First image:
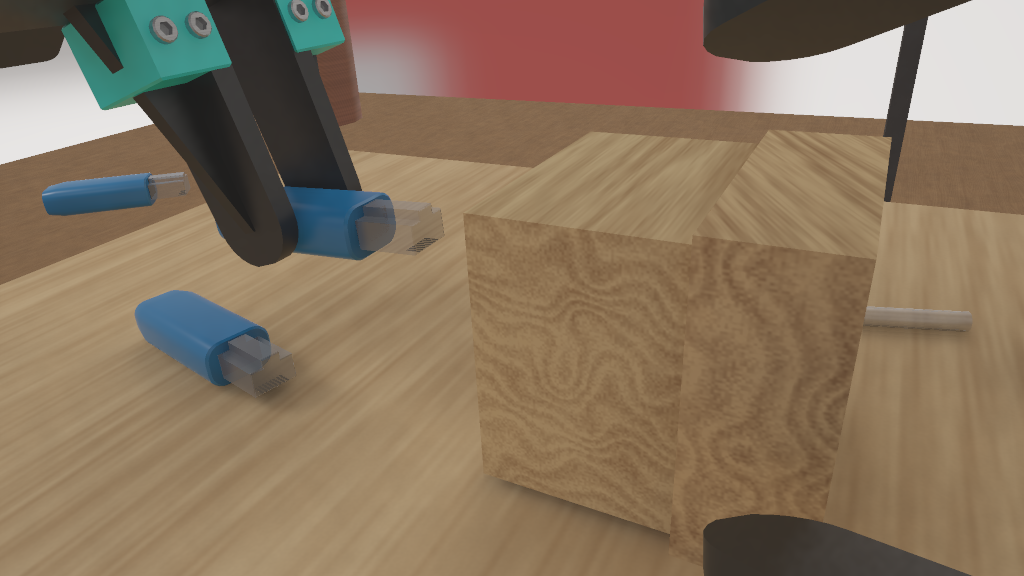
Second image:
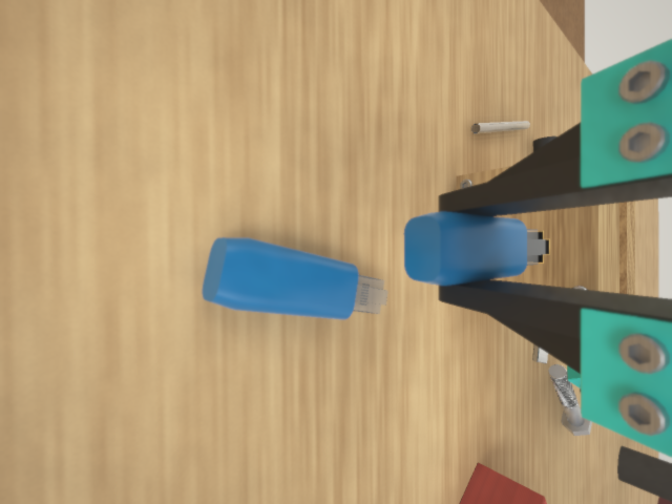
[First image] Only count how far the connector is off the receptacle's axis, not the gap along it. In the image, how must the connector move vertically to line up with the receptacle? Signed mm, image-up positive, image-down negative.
-5.7 mm

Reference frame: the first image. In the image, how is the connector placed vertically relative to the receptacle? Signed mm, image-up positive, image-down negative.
+5.7 mm

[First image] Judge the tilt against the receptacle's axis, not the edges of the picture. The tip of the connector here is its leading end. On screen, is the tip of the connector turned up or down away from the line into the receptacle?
up

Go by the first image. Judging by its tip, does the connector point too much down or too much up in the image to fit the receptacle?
up

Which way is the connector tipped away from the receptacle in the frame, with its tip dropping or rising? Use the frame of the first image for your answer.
rising

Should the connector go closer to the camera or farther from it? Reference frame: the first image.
Farther
